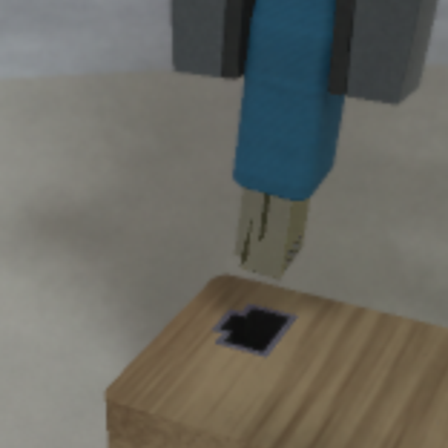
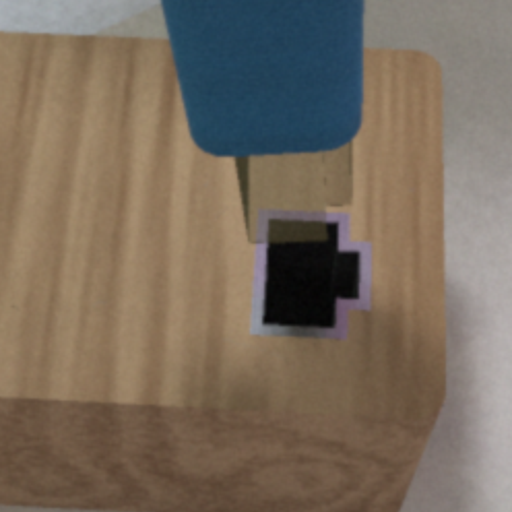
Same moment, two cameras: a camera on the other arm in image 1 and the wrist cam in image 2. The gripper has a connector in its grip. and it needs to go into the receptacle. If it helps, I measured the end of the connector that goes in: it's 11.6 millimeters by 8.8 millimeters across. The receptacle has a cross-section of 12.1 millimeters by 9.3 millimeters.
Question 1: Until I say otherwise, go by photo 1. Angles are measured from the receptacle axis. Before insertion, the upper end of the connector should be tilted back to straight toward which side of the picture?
Left
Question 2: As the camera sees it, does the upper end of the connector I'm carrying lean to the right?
Yes
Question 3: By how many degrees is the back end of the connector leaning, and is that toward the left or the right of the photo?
4.9°, toward the right.
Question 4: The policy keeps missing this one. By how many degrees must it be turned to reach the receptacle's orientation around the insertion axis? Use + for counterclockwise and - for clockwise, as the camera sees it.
-3.3°
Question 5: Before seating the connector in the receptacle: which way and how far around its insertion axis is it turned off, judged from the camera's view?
counterclockwise 3.3°
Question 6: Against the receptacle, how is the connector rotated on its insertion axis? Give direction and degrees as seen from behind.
Anticlockwise 3.3°
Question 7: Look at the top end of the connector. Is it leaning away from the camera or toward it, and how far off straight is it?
Toward the camera, 1.7 degrees
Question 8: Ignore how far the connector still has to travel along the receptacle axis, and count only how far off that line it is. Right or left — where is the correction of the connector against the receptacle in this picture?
Left
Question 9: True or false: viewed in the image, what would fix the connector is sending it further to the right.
False
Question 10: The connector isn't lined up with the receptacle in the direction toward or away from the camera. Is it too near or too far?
Too near
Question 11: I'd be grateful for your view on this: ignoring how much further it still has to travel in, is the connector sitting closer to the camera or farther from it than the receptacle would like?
closer
